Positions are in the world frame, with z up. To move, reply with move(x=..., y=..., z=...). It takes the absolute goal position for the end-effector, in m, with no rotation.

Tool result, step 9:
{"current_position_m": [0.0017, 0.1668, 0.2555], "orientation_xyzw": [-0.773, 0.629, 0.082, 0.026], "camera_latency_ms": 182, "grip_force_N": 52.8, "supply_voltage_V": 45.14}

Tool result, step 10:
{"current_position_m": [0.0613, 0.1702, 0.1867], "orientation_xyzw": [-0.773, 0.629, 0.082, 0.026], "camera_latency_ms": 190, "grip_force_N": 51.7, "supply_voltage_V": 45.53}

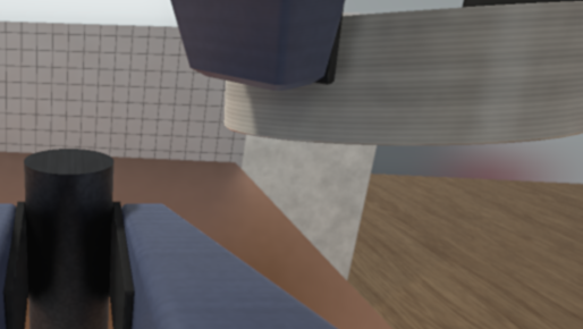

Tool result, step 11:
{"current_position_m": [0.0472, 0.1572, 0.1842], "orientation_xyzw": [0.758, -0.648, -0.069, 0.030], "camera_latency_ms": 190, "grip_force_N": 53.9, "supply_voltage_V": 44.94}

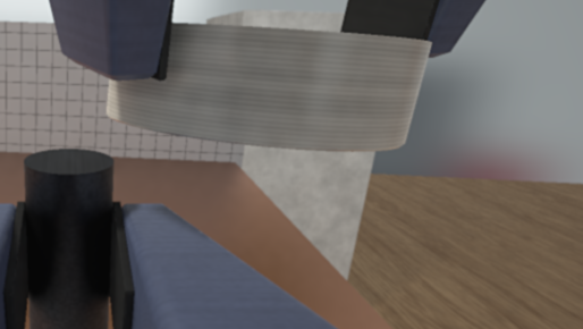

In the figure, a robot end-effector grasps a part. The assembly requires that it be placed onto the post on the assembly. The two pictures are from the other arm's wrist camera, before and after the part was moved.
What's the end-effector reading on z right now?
0.1842 m
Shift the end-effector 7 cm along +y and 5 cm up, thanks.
move(x=0.0472, y=0.2272, z=0.2342)
